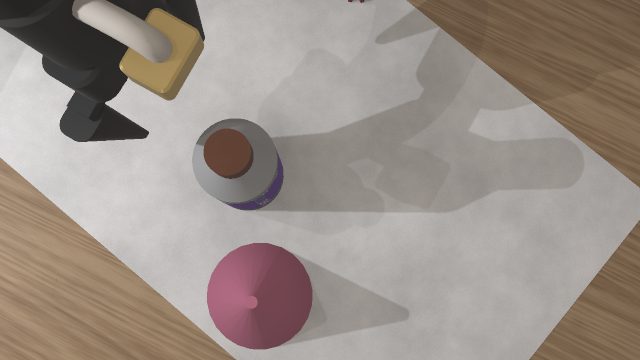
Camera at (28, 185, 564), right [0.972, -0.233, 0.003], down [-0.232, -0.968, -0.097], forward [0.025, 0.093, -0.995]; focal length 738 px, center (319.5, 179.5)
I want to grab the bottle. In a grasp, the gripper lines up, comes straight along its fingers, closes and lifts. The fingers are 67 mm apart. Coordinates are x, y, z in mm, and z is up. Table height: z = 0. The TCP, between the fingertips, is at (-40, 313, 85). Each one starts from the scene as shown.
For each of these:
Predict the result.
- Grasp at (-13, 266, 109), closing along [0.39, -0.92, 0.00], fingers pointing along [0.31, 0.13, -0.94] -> It's held firmly, and lifts cleanly.
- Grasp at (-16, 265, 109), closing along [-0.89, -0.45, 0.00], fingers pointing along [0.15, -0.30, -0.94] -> It slips out as the fingers close.
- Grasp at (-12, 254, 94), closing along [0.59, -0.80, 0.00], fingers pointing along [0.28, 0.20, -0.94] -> It's held firmly, and lifts cleanly.
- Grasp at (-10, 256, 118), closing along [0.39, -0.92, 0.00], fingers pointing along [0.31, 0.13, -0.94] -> It's held firmly, and lifts cleanly.
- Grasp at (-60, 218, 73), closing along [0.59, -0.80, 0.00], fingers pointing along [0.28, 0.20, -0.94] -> The fingers miss it, and close on air.
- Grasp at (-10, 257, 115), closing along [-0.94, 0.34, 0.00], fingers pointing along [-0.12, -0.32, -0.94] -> It's held firmly, and lifts cleanly.
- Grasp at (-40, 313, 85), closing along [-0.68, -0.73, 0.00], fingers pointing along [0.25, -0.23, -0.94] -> The fingers miss it, and close on air.
